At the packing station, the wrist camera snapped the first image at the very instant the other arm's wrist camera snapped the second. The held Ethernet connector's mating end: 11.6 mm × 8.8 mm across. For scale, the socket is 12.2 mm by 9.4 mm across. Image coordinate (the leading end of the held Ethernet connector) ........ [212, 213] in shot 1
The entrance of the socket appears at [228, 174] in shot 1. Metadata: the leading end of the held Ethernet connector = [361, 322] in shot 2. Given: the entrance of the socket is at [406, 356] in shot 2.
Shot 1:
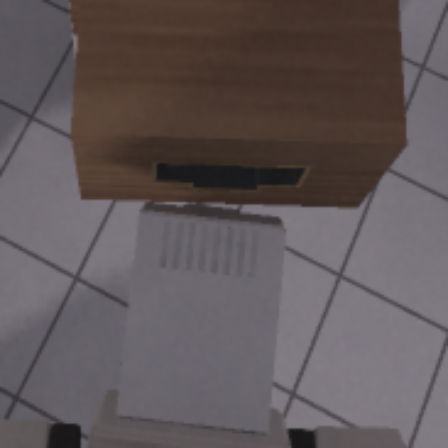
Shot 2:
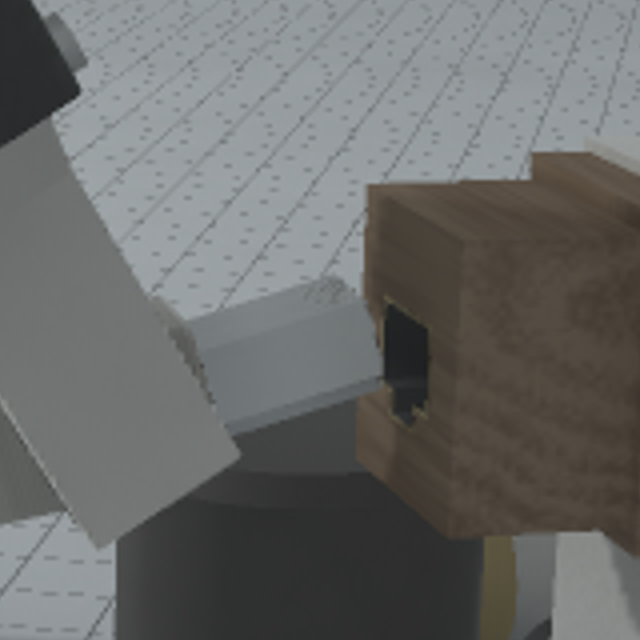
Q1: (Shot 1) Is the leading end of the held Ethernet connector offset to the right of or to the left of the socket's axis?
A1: left
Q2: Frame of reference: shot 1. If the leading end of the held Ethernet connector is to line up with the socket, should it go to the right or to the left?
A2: right
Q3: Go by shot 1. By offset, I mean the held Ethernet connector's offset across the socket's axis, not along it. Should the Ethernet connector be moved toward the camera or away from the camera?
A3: away from the camera
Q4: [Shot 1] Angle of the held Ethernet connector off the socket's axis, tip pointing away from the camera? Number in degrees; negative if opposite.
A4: -16.4
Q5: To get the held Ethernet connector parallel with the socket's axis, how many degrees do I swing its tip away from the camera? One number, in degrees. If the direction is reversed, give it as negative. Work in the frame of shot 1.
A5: +16.4
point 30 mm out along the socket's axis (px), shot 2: [64, 369]
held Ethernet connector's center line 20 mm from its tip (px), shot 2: [139, 392]
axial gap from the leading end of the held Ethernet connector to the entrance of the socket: 4 mm
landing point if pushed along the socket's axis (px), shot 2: [402, 320]
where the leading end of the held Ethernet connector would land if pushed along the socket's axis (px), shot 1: [213, 166]
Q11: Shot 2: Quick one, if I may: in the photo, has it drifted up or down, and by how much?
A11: Up, 3 mm
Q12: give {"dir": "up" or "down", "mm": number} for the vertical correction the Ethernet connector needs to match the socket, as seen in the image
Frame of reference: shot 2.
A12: {"dir": "down", "mm": 3}
